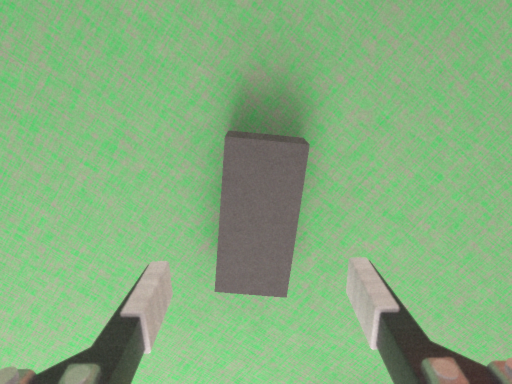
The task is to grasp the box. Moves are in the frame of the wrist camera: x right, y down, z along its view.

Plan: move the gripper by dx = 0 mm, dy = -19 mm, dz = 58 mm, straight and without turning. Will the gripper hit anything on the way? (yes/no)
no

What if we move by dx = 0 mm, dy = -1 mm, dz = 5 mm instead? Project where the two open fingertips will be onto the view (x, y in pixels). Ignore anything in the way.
(175, 271) and (342, 268)

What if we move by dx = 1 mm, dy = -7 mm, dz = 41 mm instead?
(196, 240) and (324, 238)

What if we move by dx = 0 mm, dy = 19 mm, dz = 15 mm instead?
(181, 316) and (336, 313)
